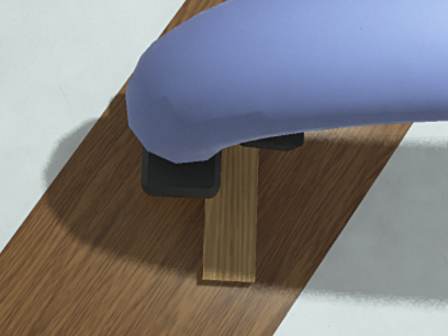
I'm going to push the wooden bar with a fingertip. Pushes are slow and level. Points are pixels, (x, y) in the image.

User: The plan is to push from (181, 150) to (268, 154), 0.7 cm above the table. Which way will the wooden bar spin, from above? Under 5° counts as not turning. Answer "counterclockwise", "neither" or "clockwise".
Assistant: clockwise

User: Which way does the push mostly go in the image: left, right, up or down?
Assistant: right
